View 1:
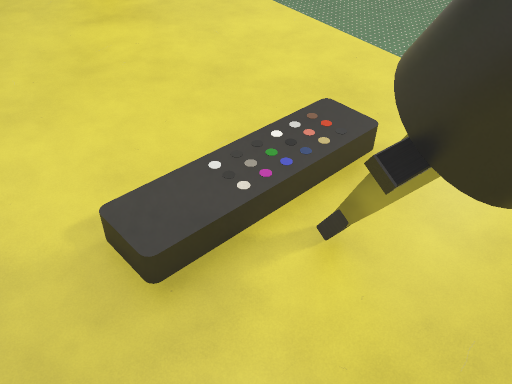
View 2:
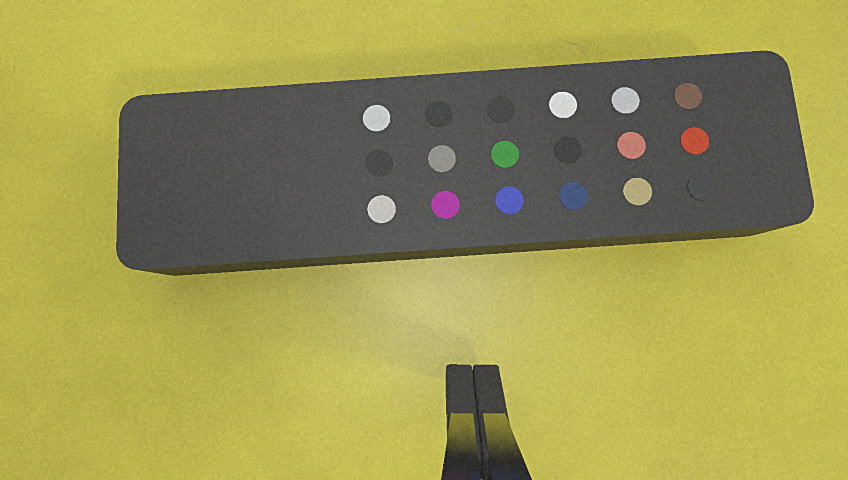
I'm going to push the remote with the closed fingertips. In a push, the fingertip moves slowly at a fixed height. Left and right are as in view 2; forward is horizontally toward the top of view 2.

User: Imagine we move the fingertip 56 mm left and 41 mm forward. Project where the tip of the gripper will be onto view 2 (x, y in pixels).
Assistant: [265, 222]

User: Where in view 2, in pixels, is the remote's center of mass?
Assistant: [456, 168]

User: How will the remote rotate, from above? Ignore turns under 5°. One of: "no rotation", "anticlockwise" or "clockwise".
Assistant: clockwise
